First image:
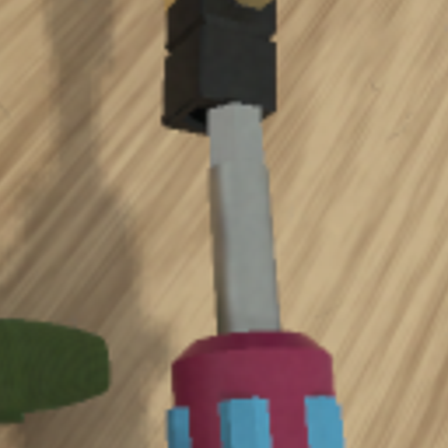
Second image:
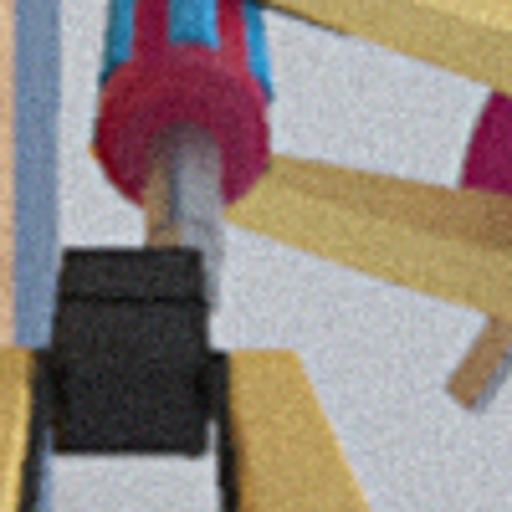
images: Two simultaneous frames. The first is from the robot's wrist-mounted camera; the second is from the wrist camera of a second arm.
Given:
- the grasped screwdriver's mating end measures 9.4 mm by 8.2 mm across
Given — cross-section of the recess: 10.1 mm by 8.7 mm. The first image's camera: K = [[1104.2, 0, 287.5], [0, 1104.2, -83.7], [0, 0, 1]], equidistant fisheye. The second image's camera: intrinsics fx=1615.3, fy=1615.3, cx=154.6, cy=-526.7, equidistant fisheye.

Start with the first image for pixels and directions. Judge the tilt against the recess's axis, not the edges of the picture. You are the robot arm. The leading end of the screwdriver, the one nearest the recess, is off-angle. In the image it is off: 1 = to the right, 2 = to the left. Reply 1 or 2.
2

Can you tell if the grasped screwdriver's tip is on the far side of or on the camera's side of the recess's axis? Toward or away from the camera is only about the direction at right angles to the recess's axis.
Camera's side

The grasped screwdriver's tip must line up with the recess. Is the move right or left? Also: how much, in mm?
Left, 2.6 mm
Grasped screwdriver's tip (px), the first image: [234, 110]
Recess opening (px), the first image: [217, 119]
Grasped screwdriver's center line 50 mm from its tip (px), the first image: [256, 429]
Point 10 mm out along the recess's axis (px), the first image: [216, 178]
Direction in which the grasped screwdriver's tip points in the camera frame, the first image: [-0.08, -0.85, 0.53]
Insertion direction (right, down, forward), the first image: [-0.01, -0.84, 0.54]
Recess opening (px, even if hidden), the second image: [131, 300]
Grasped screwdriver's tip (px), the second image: [183, 297]
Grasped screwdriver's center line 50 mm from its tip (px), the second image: [182, 111]
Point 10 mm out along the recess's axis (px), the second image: [131, 261]
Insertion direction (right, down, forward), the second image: [0.01, -0.03, -1.00]
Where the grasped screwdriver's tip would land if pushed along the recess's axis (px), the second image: [183, 299]
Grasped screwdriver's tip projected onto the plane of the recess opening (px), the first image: [234, 108]
